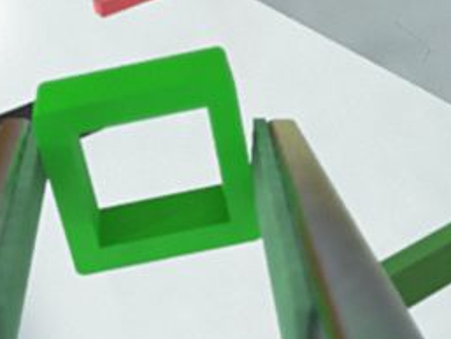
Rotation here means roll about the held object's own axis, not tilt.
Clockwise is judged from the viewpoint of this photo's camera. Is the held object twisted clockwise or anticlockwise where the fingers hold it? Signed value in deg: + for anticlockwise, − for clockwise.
11
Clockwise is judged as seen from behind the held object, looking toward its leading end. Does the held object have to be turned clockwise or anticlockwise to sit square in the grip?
clockwise
